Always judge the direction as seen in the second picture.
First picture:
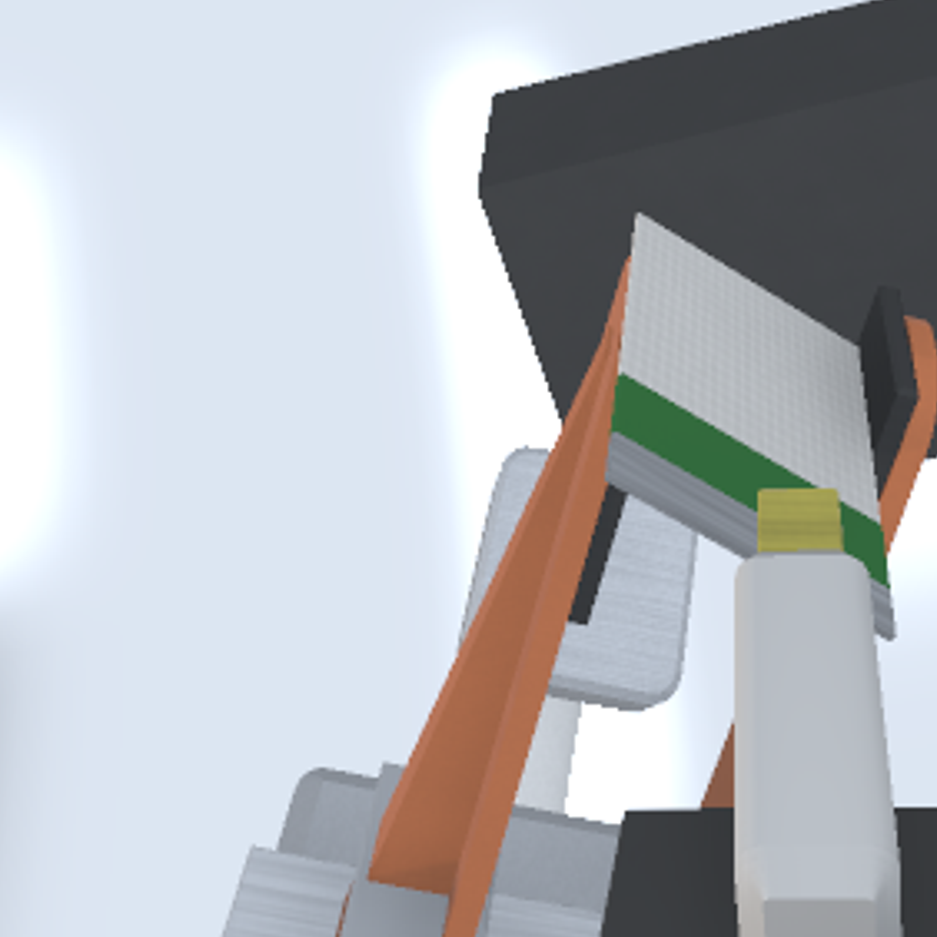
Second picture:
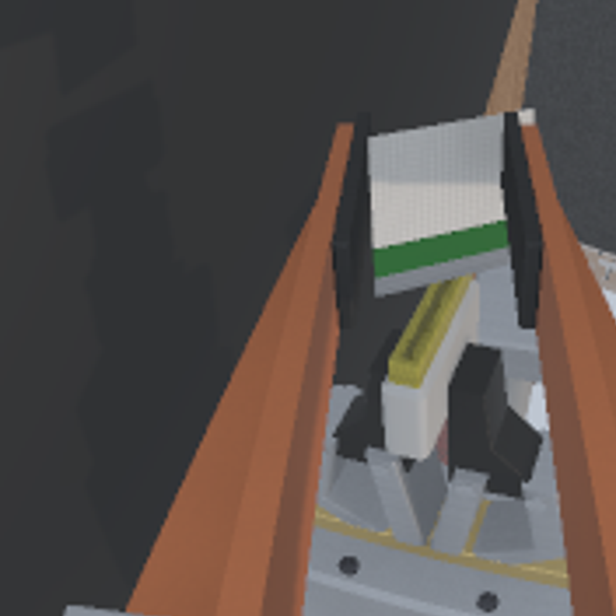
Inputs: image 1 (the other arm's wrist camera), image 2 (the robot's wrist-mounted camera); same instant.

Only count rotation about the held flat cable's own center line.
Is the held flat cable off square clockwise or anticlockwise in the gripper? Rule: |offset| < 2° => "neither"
anticlockwise
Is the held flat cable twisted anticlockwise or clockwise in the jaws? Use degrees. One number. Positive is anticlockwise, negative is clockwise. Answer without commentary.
22
